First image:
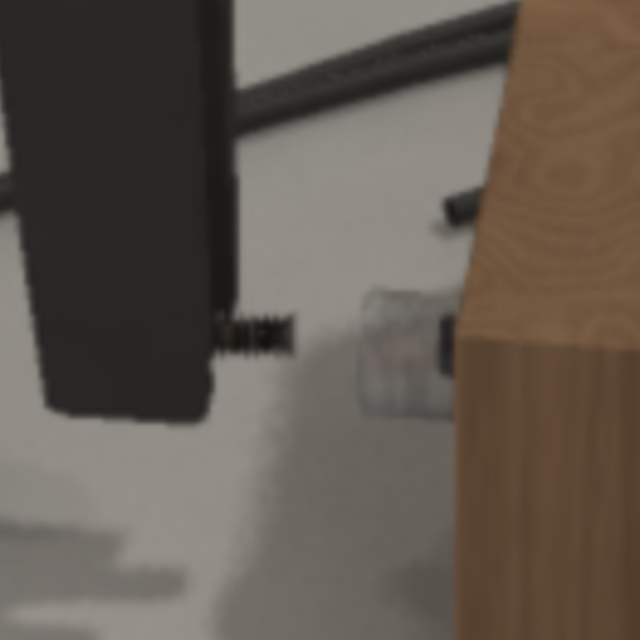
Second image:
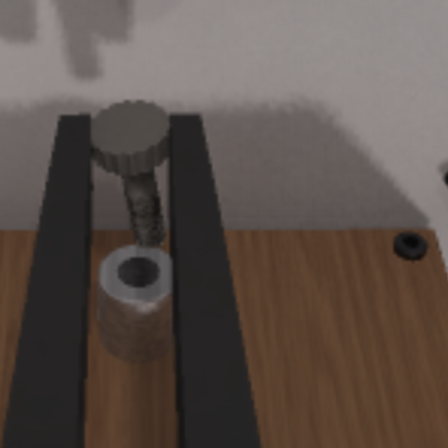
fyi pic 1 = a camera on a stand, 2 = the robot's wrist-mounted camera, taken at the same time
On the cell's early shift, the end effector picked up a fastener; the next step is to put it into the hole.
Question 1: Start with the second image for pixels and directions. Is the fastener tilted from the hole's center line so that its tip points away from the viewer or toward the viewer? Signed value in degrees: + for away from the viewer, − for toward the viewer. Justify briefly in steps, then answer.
If it were straight, the fastener would be seen about 46° from end-on
It's seen about 45° from end-on
Its tail end leans 46 - 45 = 1° toward the viewer, so its tip points away from the viewer
Final answer: 1
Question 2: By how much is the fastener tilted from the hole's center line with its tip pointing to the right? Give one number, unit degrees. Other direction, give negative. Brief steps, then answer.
Tip at (150, 238)
20 mm back along its center line: (130, 137)
If it were straight, that would be at (151, 135)
The difference has a component of 20.9 px to the left
At about 7.11 px/mm, that's 20.9 / 7.11 = 2.9 mm
Its tail end leans asin(2.9 / 20) = 8° that way, so its tip points to the right
Final answer: 8
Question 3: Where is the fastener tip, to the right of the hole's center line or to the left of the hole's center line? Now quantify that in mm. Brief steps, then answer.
Tip at (150, 238), hole at (138, 271)
Gap along the axis ≈ 7.1 mm
Pushed straight in, it lands at (150, 271)
Its miss has a component of 11.8 px to the right
Scale that way ≈ 6.5 px/mm
Offset = 11.8 / 6.5 = 1.8 mm
Final answer: 1.8 mm right
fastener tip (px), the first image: (295, 335)
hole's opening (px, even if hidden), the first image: (363, 351)
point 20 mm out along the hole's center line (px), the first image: (165, 336)
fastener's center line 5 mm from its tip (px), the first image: (245, 335)
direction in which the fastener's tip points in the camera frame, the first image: [1.00, -0.01, -0.02]
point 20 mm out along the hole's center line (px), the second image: (138, 173)
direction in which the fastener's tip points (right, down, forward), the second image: [0.14, 0.79, 0.59]
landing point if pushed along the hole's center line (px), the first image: (366, 340)
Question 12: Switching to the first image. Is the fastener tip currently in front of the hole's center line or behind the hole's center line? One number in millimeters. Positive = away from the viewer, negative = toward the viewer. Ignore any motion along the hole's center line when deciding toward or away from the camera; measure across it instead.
1.5
